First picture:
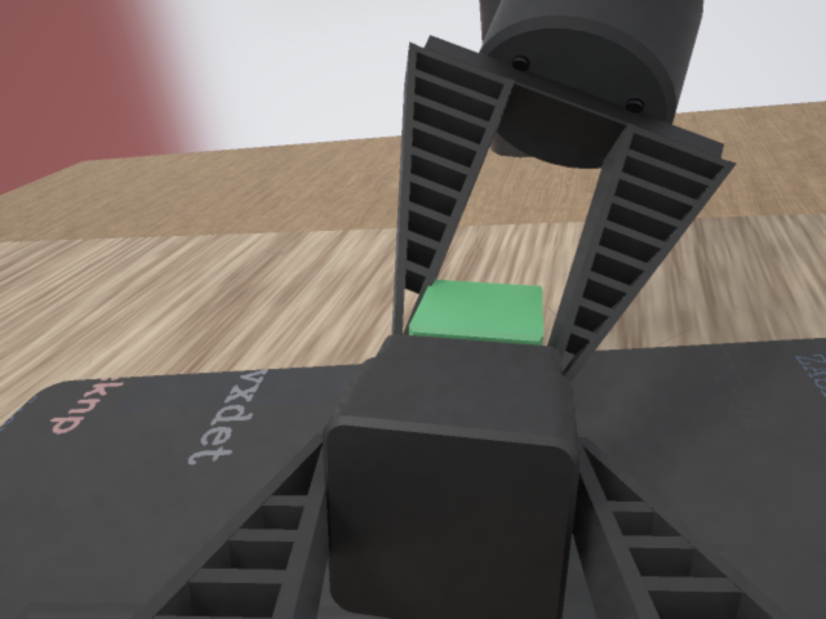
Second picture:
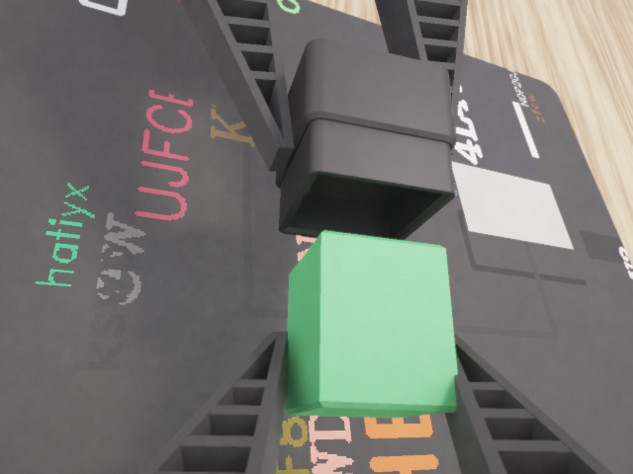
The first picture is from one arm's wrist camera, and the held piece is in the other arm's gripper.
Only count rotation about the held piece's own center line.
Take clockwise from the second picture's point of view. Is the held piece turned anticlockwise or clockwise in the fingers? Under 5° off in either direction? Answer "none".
clockwise
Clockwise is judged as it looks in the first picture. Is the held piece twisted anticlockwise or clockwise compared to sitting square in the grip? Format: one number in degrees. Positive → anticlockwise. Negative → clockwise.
19
